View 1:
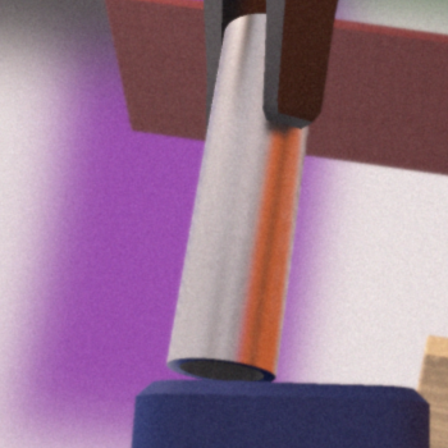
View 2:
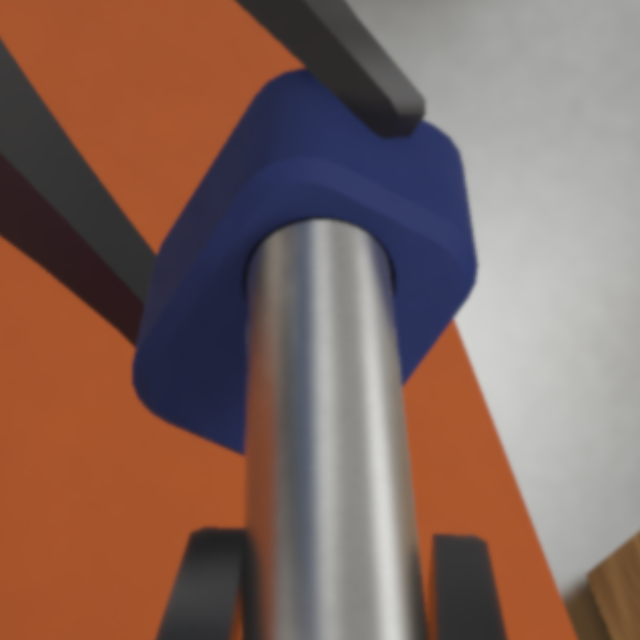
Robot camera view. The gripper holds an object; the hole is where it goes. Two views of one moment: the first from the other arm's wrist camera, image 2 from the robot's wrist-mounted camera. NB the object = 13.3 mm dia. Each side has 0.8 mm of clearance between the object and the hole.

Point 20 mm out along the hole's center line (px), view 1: (245,232)
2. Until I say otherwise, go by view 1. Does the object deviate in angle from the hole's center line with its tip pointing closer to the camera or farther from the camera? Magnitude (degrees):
Closer, 5 deg
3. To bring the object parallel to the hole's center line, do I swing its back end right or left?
Left
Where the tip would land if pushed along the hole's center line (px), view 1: (220,388)
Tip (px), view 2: (319,275)
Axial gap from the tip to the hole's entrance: 2.0 mm
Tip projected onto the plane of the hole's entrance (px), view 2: (319,264)
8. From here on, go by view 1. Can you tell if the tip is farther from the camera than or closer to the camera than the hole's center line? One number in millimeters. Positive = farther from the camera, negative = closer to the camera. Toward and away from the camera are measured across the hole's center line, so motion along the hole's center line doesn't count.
-0.9
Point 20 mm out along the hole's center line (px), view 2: (315,414)
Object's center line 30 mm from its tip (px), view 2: (330,525)
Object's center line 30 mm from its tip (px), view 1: (255,152)
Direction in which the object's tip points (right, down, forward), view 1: [-0.08, 0.93, -0.36]
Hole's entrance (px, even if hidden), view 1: (236,389)
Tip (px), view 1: (221,371)
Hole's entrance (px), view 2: (319,283)
